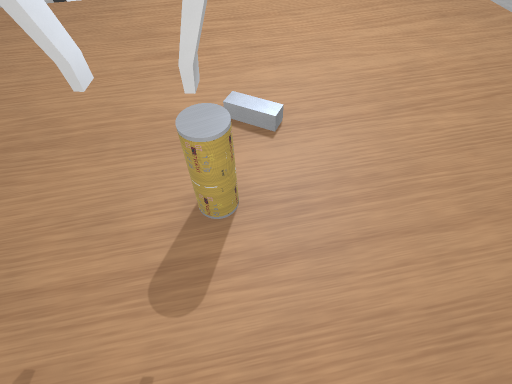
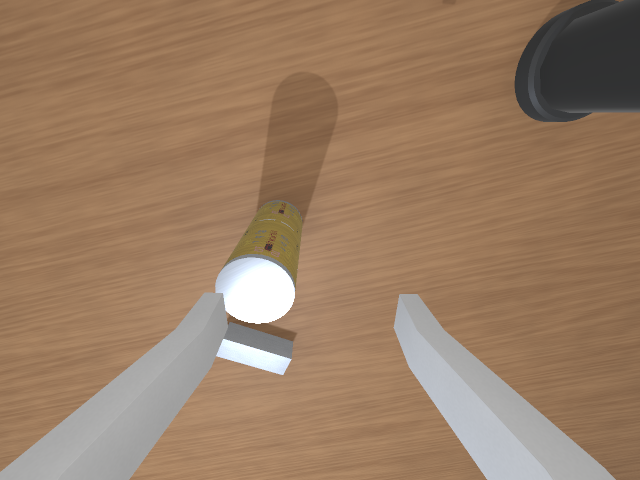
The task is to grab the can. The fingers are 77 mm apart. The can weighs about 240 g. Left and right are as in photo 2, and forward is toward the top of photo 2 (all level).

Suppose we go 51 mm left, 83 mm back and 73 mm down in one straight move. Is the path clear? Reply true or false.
true
